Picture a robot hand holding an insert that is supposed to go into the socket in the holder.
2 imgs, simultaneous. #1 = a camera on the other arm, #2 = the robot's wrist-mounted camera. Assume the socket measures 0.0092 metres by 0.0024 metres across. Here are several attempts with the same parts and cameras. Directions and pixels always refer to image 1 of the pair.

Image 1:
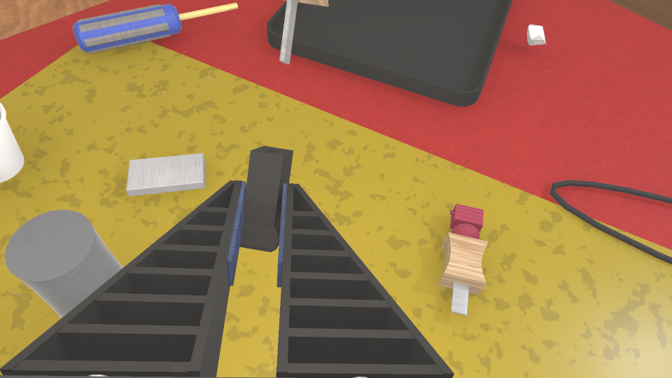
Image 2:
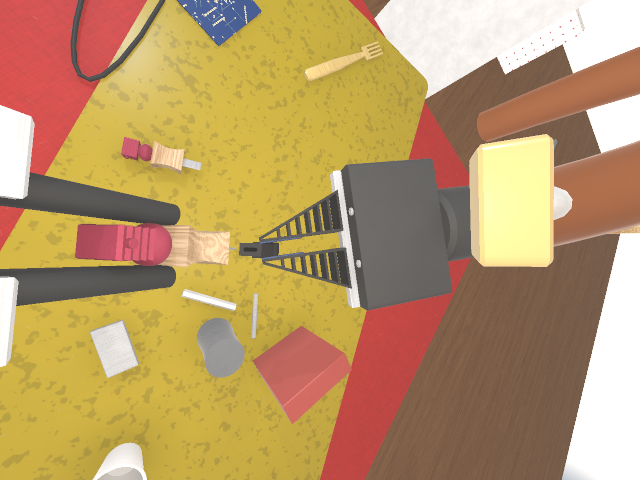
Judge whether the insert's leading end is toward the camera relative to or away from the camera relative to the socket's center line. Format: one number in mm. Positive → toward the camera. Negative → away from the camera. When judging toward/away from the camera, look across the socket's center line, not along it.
0.0

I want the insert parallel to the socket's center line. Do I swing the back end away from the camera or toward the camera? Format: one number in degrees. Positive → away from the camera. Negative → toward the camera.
0

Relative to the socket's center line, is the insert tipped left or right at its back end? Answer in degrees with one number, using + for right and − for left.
0

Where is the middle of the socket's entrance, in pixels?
(273, 150)

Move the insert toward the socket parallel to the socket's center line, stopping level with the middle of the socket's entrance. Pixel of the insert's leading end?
(273, 150)

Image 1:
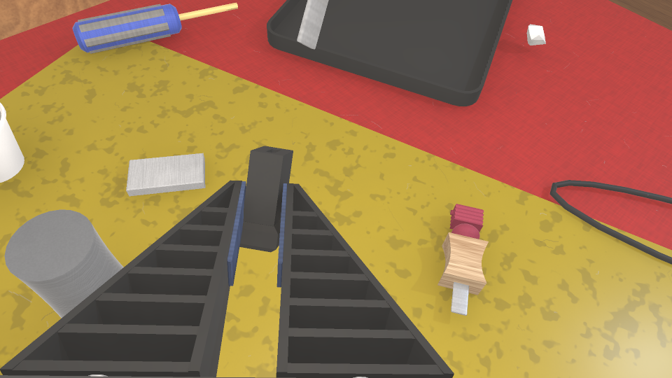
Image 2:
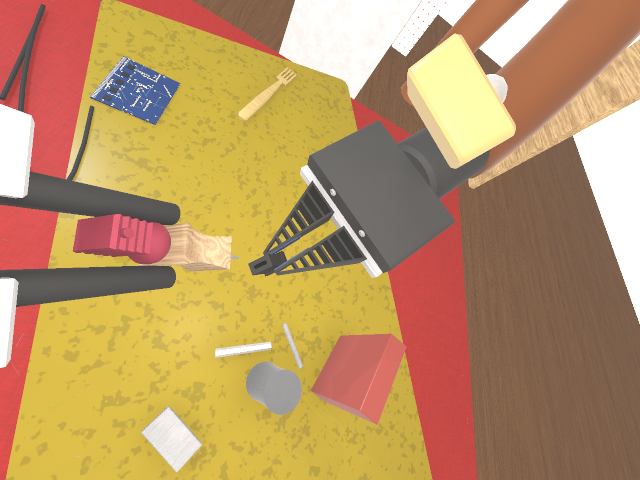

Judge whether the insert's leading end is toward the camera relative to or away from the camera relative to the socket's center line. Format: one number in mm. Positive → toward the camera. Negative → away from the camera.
1.0

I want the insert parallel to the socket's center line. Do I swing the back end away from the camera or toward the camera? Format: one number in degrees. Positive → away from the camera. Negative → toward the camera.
1

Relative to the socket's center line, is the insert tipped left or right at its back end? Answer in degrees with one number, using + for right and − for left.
8

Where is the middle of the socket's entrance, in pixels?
(273, 150)

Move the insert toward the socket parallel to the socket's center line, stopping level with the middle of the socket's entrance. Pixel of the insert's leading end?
(291, 153)

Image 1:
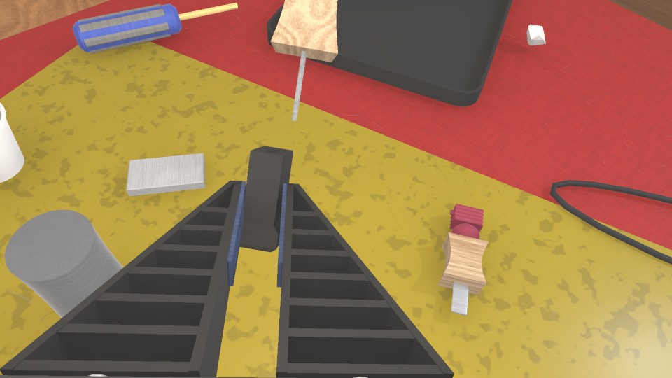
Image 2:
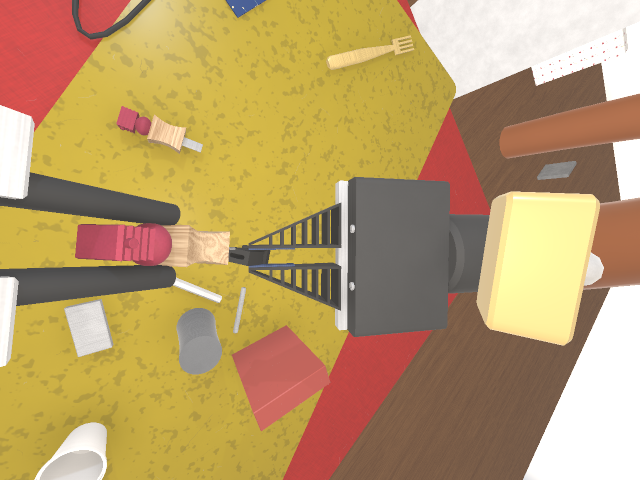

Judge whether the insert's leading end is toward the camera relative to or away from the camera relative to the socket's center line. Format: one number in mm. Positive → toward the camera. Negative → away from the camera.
0.5

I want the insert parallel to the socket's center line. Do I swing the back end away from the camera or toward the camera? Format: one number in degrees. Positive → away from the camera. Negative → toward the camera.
0

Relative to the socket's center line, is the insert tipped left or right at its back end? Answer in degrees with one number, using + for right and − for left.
1

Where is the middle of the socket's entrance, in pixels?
(273, 150)

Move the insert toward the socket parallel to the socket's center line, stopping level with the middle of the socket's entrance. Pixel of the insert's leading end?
(289, 153)

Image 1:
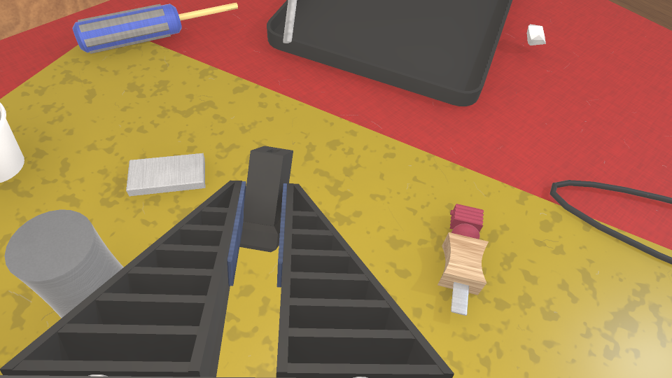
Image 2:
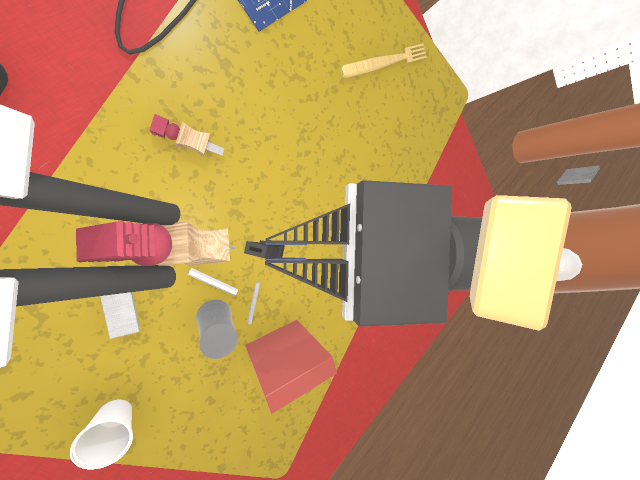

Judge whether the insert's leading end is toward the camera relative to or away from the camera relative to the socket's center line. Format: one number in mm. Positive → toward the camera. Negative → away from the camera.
0.2

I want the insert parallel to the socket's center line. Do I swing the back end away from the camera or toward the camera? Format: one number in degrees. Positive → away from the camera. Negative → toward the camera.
2

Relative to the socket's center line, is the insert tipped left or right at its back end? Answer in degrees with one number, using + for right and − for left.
0

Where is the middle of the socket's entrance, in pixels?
(273, 150)

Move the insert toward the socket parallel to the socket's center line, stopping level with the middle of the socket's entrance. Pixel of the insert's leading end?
(273, 150)

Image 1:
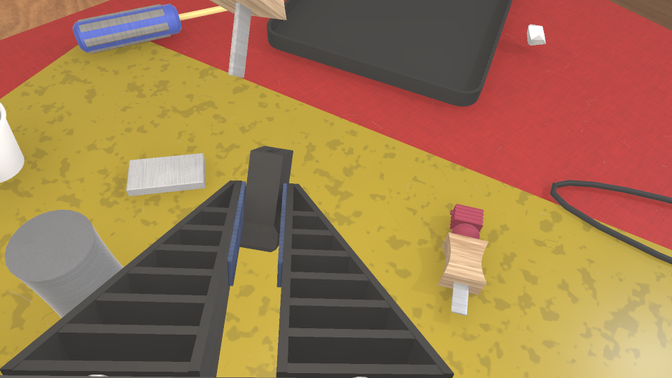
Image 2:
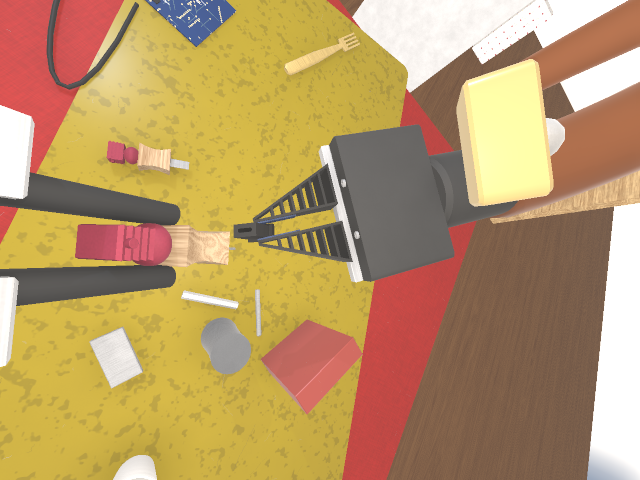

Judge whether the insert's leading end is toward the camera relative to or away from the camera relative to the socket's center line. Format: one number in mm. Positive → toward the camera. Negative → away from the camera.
-2.4

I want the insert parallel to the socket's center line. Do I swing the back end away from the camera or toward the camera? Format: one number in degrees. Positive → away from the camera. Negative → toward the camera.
0

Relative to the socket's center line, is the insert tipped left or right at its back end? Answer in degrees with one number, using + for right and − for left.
0

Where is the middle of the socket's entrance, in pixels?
(273, 150)

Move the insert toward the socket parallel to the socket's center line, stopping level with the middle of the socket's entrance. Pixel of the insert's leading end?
(228, 143)

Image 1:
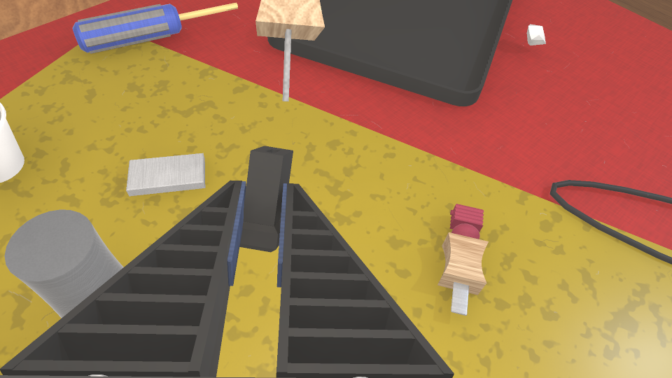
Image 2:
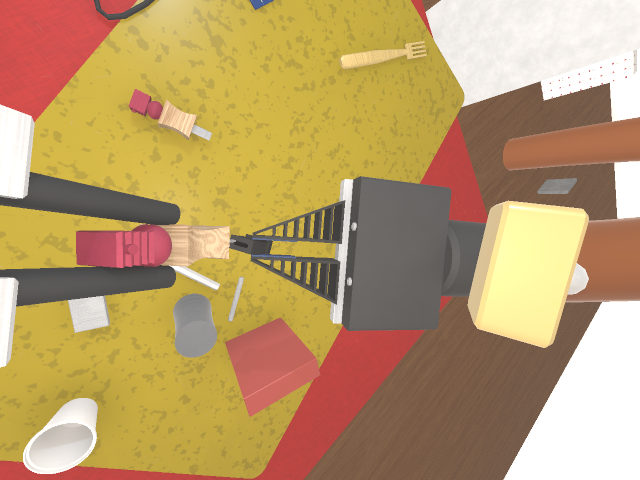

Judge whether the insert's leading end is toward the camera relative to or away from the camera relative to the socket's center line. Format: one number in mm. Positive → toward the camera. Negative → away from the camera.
0.8

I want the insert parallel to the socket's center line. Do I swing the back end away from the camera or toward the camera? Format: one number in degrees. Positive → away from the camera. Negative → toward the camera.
-1

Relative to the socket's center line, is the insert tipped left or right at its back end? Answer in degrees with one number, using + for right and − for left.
-5

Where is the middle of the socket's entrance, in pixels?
(273, 150)

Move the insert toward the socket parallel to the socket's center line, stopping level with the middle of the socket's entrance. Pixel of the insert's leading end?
(278, 151)
